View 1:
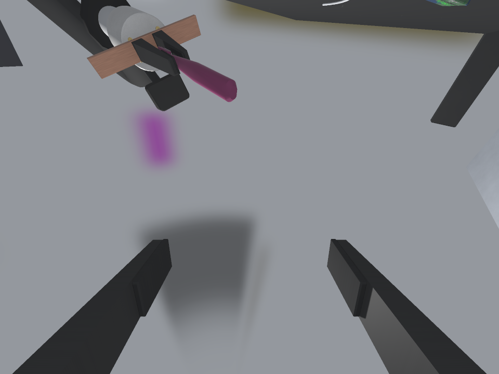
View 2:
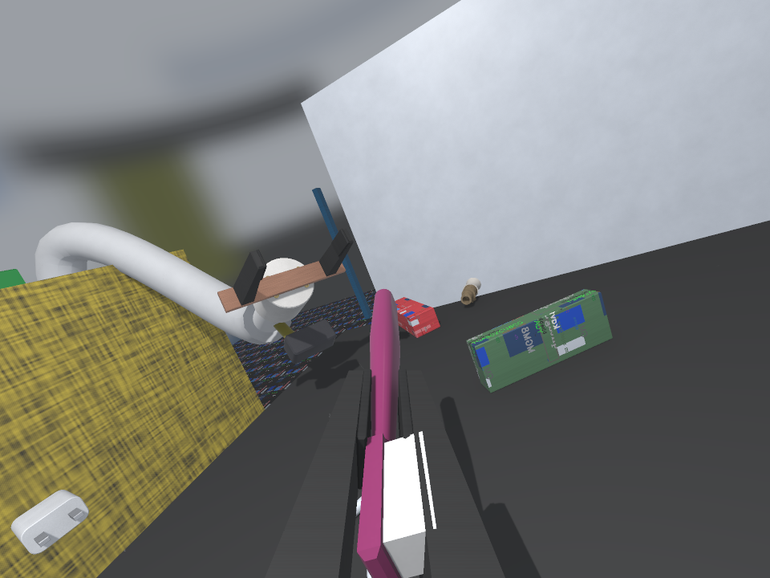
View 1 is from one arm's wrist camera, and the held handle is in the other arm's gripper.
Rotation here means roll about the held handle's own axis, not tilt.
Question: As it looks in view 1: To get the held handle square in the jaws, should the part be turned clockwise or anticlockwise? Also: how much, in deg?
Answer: 21° anticlockwise

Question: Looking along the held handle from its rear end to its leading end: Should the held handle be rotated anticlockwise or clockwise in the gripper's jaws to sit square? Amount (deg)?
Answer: 21° clockwise

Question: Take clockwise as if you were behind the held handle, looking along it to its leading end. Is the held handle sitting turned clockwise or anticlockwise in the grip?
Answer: anticlockwise
